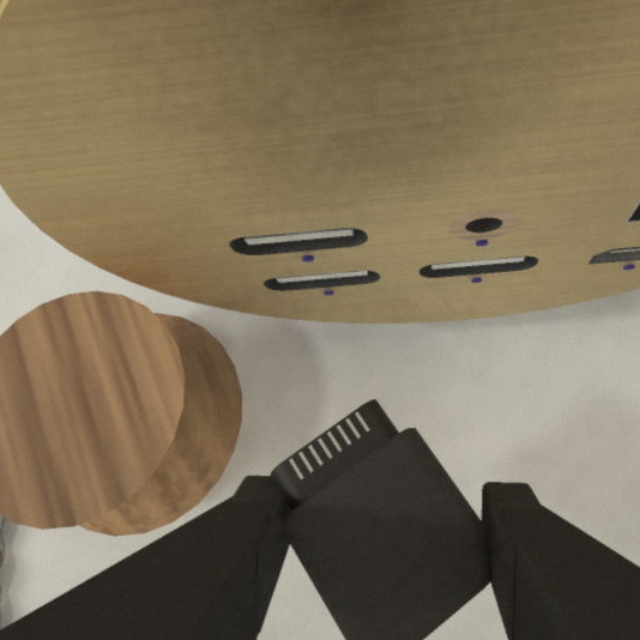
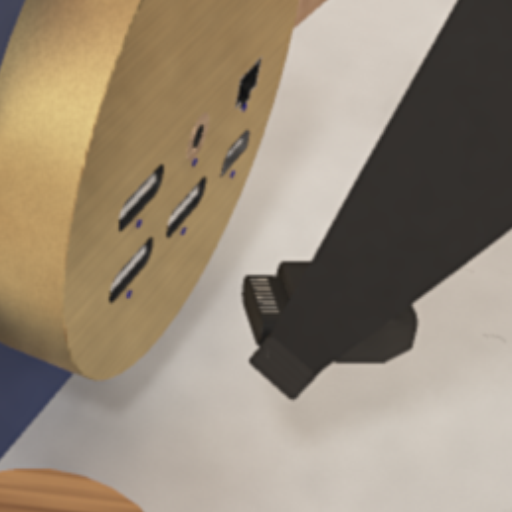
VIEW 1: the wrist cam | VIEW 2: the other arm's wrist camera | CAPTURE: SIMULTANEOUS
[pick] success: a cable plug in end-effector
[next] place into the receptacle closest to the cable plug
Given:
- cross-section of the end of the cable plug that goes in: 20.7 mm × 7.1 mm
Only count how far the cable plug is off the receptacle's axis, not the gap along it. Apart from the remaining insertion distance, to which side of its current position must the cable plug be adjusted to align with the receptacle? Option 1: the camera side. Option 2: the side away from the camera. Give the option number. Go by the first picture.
2
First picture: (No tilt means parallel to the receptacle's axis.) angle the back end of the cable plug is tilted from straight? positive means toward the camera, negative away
+6°
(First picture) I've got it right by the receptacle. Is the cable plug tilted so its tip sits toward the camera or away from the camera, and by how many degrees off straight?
Tip away from the camera, 6°
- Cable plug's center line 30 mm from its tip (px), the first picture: (434, 607)
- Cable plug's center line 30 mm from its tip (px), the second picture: (394, 312)
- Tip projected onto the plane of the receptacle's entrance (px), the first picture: (321, 279)
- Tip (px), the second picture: (251, 309)
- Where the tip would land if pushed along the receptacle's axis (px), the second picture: (132, 265)
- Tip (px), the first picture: (324, 436)
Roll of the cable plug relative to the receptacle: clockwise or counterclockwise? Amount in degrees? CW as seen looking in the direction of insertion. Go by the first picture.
Clockwise, 6°
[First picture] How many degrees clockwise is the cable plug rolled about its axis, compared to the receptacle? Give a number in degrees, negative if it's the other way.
+6
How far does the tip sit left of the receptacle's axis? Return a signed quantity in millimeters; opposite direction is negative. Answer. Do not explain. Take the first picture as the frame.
+0.2
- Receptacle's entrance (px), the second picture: (131, 269)
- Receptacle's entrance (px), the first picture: (322, 281)
